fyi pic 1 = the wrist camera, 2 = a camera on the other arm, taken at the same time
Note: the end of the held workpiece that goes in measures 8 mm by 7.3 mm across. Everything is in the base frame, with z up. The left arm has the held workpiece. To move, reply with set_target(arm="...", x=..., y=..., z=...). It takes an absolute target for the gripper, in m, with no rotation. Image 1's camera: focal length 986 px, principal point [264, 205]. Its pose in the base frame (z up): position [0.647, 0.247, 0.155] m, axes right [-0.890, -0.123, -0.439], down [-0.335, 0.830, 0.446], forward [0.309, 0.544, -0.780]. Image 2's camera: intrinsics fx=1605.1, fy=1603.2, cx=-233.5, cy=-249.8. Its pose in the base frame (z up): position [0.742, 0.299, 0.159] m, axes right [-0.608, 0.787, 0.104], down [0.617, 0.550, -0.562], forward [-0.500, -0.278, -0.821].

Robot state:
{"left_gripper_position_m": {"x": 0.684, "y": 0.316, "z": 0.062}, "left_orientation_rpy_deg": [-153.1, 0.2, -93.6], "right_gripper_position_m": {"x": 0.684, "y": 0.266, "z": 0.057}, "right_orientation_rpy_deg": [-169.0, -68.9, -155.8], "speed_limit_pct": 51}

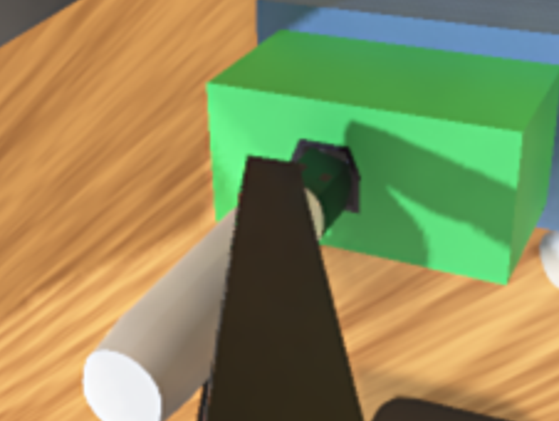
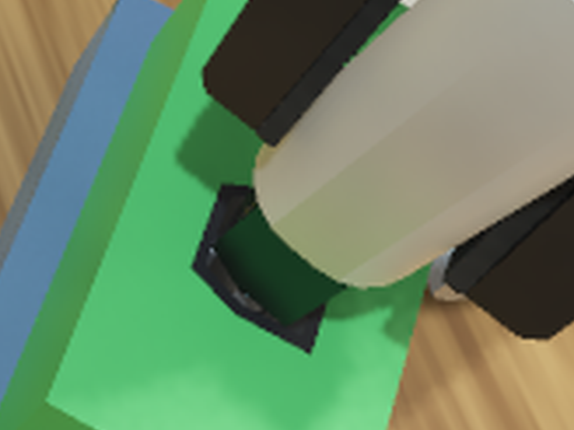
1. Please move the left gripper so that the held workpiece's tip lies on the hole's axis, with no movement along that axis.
set_target(arm="left", x=0.684, y=0.316, z=0.062)

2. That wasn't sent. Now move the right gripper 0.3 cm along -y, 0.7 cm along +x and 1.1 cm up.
set_target(arm="right", x=0.691, y=0.263, z=0.068)
